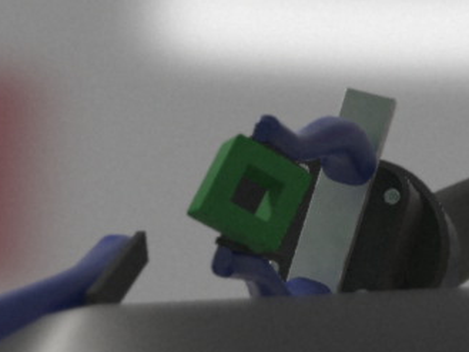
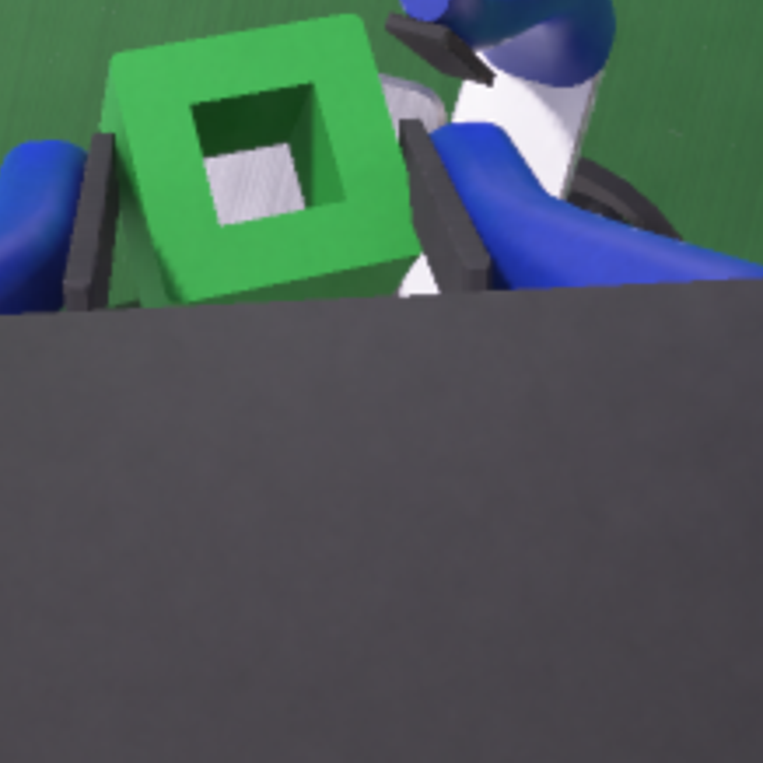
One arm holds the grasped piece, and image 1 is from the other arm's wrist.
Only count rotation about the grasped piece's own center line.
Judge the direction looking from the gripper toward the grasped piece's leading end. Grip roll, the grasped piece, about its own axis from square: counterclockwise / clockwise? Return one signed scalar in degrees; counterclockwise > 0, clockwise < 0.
+11
